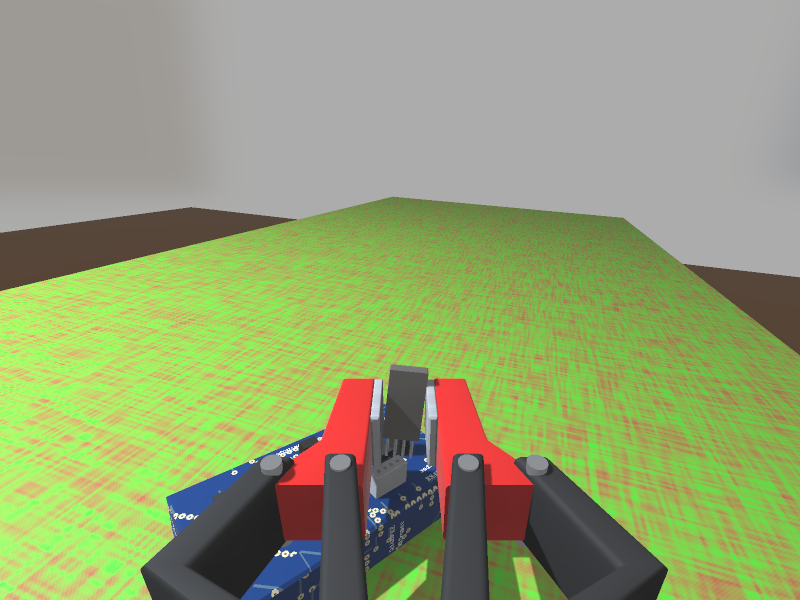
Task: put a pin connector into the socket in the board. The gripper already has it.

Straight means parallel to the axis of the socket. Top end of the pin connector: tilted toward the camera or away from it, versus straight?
Away

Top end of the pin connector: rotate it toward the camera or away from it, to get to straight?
Toward

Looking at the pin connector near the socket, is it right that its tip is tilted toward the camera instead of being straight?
Yes

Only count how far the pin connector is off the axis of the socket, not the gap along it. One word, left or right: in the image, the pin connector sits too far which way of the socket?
right

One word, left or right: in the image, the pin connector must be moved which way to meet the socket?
left

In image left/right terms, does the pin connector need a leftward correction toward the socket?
Yes

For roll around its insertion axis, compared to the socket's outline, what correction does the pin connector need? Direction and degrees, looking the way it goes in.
Counterclockwise 41°

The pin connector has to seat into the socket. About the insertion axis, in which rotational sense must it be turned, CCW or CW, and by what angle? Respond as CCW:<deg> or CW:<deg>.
CCW:41

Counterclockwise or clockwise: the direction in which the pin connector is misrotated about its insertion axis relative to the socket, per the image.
clockwise

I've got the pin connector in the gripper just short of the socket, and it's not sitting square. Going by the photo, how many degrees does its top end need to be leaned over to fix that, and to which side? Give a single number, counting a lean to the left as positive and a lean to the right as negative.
3°
